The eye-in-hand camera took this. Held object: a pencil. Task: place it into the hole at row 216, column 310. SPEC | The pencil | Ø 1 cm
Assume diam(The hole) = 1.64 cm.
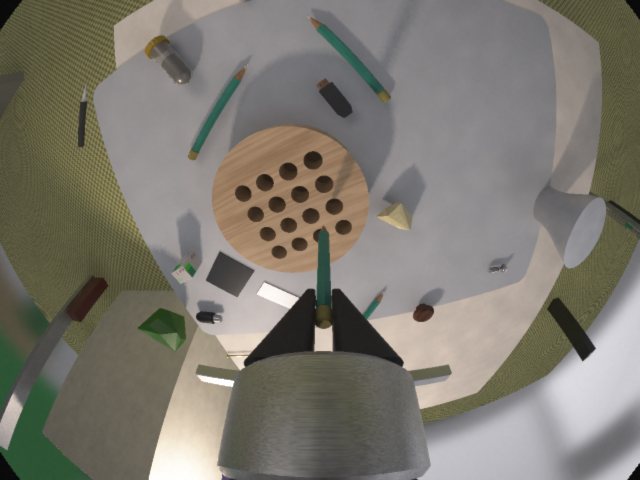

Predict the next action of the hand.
Move the pencil 12 mm left and 6 mm toward the camera. Then guide it straight in.
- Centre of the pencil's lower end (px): (323, 225)
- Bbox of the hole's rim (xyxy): [302, 208, 319, 223]
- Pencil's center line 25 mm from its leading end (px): (323, 239)
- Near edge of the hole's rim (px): (310, 208)
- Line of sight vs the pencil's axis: 29 deg
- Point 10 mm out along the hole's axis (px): (310, 220)
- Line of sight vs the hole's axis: 26 deg
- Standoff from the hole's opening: 6 mm
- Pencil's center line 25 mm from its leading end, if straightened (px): (324, 239)
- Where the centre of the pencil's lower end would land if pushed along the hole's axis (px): (323, 222)
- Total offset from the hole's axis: 13 mm
